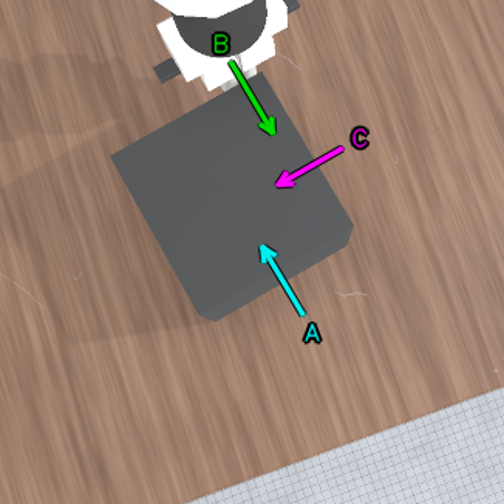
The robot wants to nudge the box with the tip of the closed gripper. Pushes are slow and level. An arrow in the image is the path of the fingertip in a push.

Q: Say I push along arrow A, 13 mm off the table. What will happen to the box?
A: It slides along with almost no turn.
